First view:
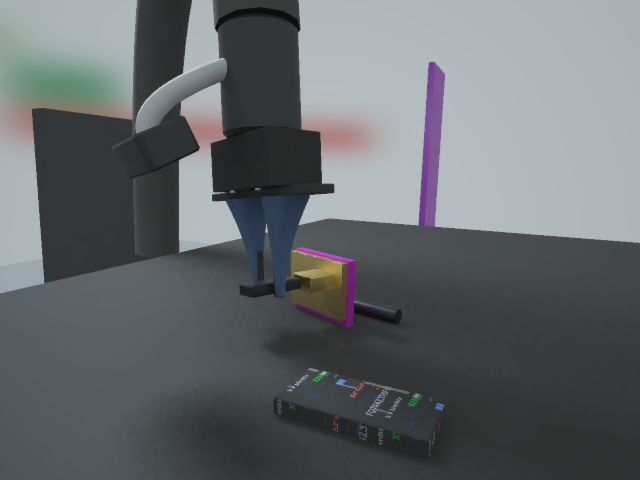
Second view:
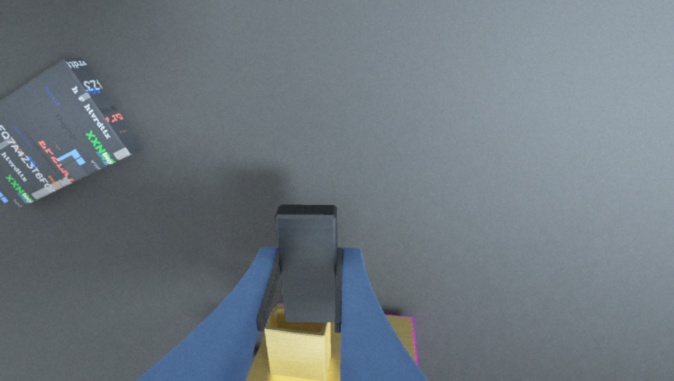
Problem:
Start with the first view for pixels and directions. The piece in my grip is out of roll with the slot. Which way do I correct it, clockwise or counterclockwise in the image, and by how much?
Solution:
Clockwise, by 7°.

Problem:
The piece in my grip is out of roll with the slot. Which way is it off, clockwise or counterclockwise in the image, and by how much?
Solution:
Counterclockwise, by 7°.

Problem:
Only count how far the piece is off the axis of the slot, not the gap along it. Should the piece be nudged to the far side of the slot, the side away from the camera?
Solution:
No

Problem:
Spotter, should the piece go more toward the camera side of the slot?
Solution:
Yes

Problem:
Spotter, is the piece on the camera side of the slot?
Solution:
No

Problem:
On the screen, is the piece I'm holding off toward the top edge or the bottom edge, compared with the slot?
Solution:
top
